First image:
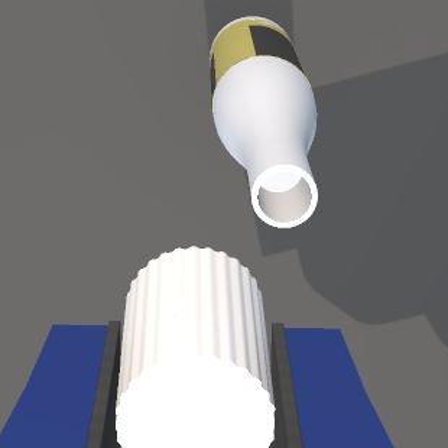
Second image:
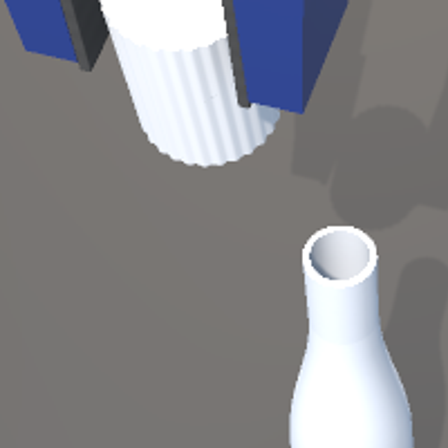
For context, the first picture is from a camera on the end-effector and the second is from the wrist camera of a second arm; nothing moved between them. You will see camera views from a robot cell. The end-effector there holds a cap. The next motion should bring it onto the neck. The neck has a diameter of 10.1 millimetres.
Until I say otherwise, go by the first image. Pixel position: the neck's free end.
(284, 196)
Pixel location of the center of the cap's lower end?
(194, 307)
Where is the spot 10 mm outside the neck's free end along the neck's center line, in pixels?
(290, 220)
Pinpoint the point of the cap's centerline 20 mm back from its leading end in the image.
(195, 410)
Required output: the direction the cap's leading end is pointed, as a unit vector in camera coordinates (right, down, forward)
[0.00, -0.31, 0.95]
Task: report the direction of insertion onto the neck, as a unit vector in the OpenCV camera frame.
[0.00, -0.19, 0.98]
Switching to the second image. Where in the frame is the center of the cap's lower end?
(210, 102)
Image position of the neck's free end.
(339, 255)
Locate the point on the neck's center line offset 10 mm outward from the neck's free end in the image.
(336, 210)
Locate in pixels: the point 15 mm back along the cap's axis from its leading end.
(190, 24)
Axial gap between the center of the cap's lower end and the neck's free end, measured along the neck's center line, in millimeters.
30.5 mm
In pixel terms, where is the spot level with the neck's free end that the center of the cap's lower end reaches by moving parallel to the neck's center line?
(235, 254)
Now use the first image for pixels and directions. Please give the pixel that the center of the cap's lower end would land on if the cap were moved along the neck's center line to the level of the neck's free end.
(194, 219)
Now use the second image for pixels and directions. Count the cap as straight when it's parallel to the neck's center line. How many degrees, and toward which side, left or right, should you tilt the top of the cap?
3 degrees, right
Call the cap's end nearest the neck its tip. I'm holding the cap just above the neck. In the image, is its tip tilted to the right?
Yes
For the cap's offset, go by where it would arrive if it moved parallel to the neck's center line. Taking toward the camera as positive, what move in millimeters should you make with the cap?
2.1 mm
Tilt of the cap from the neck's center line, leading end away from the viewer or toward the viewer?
away
